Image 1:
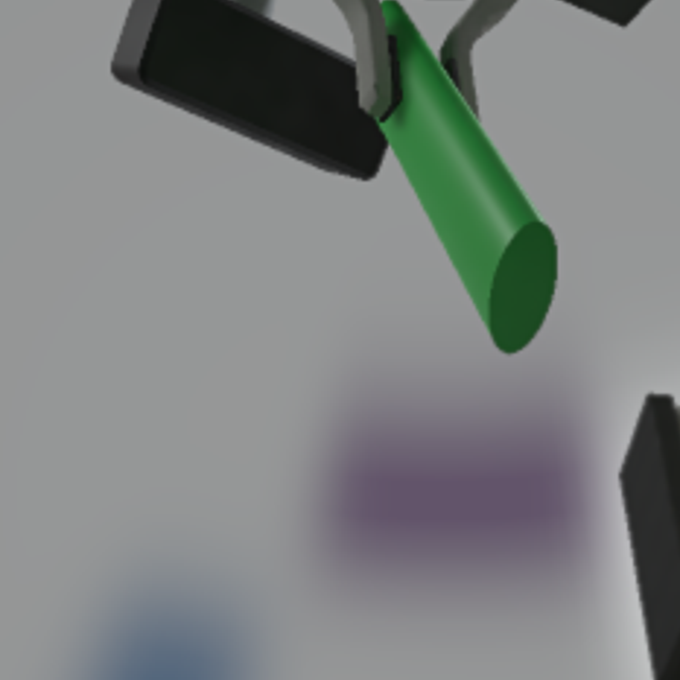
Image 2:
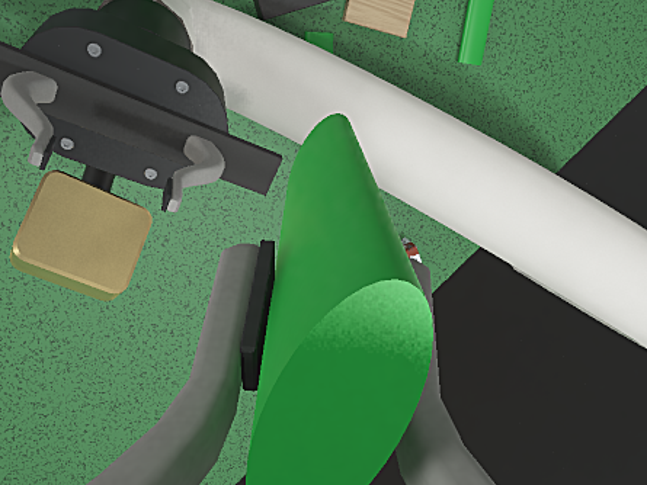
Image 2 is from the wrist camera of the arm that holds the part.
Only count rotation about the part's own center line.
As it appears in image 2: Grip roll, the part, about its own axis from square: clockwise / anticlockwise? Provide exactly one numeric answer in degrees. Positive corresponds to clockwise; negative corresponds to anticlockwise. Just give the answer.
20.1
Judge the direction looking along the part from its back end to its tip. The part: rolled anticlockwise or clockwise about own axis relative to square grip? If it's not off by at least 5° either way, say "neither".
Clockwise
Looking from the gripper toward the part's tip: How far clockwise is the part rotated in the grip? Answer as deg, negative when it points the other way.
20.1
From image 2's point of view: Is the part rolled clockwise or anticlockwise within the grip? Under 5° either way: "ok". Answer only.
Clockwise
